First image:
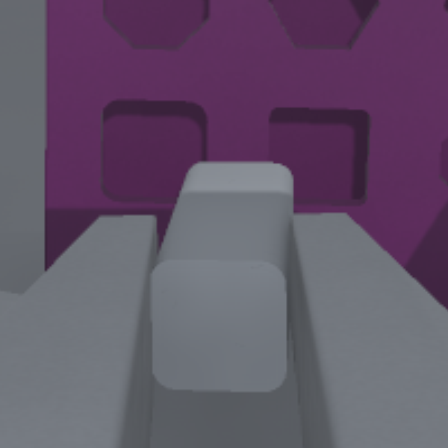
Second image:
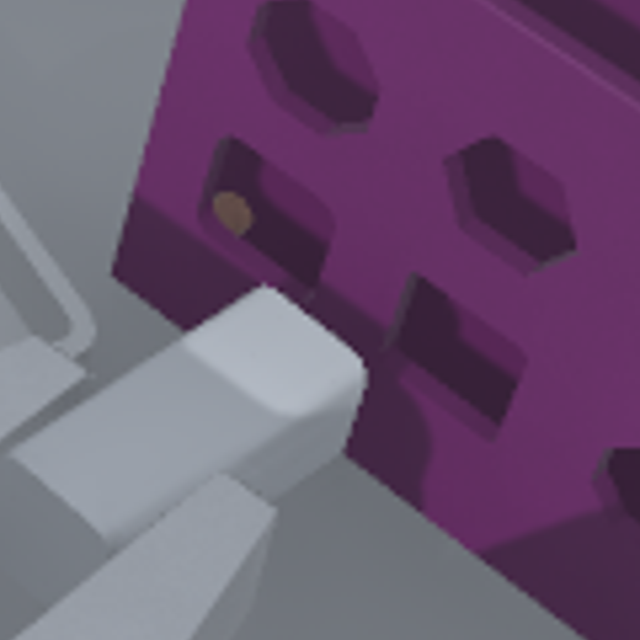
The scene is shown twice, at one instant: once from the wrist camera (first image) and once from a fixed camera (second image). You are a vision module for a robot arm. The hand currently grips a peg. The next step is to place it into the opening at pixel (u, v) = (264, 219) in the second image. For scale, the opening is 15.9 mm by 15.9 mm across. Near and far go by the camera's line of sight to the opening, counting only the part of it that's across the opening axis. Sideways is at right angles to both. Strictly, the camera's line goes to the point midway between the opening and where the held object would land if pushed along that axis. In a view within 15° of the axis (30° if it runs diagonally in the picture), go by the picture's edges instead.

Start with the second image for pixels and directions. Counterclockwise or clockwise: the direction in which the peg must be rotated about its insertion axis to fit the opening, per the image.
clockwise
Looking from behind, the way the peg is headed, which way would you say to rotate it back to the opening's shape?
Clockwise.
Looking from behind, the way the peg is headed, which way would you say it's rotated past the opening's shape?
Counterclockwise.
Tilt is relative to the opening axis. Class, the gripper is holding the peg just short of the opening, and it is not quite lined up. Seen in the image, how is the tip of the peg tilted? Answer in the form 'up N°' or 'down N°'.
down 4°
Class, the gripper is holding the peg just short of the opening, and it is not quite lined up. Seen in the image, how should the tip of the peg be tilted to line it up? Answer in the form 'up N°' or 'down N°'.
up 4°
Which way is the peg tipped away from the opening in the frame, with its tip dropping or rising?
dropping
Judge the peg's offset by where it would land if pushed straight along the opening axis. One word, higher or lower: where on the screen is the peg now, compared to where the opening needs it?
lower
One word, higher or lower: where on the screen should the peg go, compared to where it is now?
higher
